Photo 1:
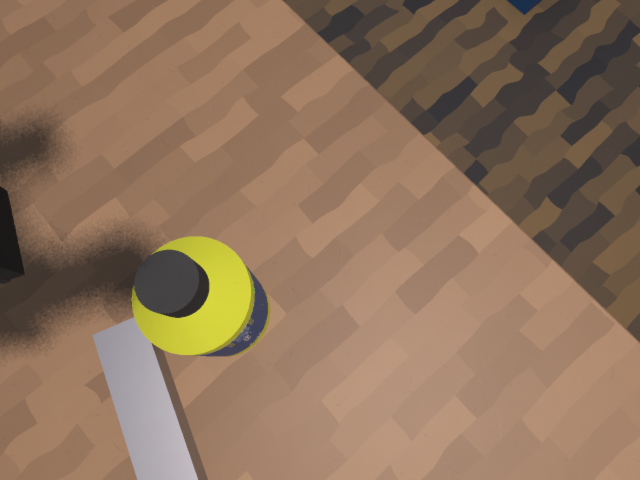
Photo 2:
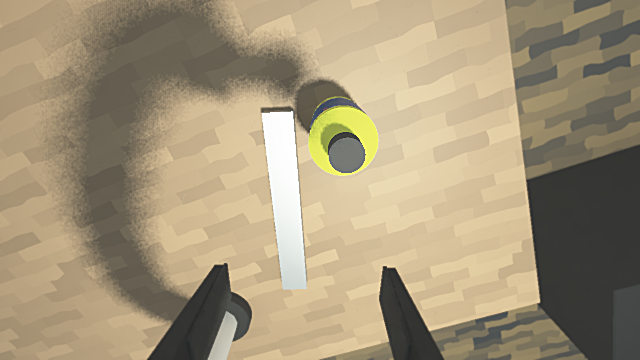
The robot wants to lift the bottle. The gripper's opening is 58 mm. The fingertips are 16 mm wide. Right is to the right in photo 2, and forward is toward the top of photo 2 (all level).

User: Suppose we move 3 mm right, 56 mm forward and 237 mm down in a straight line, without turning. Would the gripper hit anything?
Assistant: Yes
